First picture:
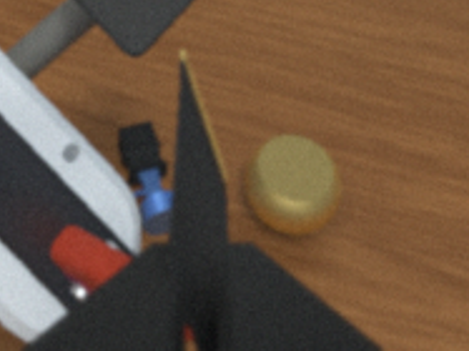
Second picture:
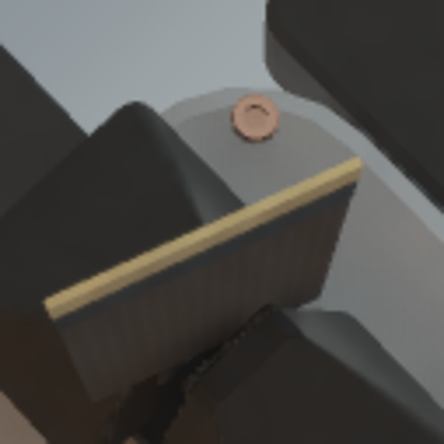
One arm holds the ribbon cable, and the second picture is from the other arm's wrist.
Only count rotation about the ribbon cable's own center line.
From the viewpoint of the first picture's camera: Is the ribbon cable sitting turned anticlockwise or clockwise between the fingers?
anticlockwise

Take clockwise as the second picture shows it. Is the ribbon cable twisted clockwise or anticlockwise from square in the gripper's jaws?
clockwise

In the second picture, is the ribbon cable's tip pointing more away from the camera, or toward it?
toward
